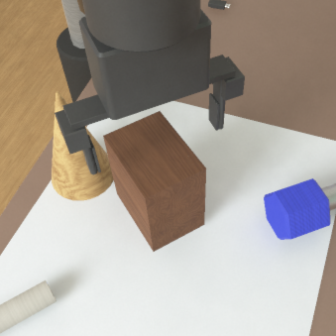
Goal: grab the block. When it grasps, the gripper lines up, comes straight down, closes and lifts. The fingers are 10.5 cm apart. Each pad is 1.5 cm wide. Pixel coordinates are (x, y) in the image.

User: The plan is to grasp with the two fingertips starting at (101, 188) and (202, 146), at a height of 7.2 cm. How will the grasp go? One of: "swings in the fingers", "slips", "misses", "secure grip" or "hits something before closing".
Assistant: secure grip
